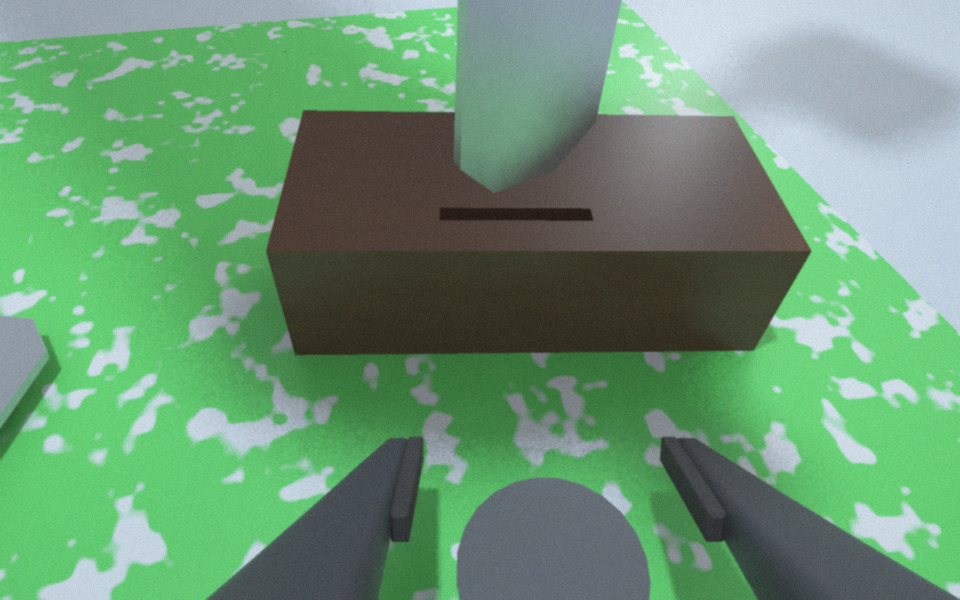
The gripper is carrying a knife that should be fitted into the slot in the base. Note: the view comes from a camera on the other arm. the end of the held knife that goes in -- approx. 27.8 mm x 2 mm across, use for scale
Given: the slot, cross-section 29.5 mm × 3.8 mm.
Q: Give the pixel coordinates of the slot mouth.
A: [516, 214]

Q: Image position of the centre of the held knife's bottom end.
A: [523, 180]

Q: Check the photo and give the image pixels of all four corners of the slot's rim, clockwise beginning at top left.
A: [439, 207], [590, 208], [593, 220], [439, 220]

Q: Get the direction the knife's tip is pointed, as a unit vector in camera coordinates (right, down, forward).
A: [-0.05, 0.66, 0.75]

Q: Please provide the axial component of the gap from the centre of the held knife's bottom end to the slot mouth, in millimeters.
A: 10.5 mm

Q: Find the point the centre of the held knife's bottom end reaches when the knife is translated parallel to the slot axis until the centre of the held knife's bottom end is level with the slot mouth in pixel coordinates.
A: [518, 225]

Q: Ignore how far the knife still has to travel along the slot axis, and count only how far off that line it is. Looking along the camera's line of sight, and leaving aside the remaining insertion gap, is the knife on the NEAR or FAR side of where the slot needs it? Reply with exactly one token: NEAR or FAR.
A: NEAR

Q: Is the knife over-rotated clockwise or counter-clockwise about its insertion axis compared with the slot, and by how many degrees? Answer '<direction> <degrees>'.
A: counter-clockwise 30

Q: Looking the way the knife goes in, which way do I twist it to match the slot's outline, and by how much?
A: Clockwise, 30°

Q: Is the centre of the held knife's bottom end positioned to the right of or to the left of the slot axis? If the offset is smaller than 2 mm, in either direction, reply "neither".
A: neither

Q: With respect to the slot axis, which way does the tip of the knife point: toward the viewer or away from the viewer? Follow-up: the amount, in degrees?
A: away, 1°
